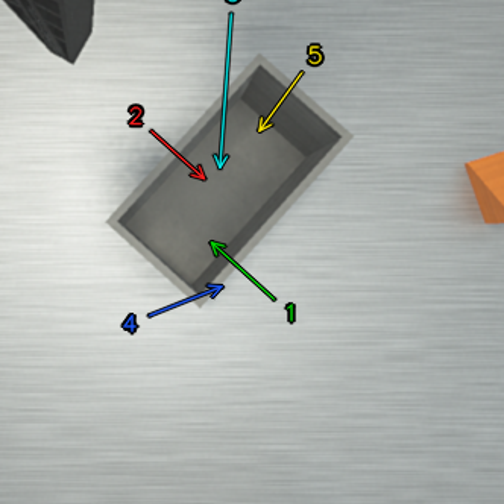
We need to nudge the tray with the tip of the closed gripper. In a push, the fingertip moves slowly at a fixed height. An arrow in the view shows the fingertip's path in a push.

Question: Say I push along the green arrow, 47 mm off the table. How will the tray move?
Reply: It slides, and turns clockwise by about 15° (seen from above).
